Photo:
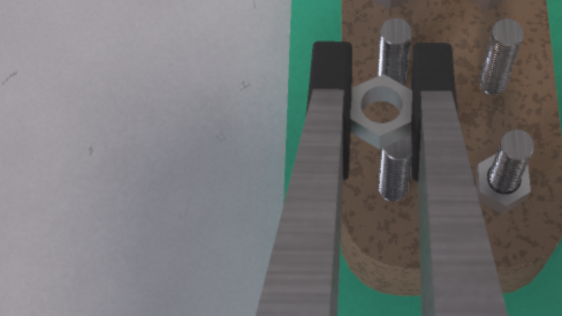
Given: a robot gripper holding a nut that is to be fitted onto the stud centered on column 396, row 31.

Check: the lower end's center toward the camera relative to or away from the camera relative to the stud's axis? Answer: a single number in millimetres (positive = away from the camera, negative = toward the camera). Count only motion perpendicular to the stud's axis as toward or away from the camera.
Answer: -23.2
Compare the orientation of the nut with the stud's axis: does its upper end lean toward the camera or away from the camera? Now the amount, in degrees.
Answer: 3.5° away
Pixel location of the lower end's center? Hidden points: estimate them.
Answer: (381, 119)
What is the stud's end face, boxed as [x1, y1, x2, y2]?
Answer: [380, 17, 411, 44]
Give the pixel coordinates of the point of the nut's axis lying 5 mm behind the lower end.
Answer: (381, 104)
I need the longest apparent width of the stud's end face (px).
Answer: 31
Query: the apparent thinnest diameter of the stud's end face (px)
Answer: 27
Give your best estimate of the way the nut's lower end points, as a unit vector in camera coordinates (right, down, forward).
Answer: [-0.03, 0.56, 0.83]
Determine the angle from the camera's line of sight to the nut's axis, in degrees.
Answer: 27.0
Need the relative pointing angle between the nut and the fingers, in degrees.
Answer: 68.6
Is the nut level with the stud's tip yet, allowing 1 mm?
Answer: No
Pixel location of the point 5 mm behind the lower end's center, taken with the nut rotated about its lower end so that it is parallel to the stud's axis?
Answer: (382, 106)
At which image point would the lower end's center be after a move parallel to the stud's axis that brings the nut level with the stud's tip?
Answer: (378, 147)
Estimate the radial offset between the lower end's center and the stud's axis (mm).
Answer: 23.3
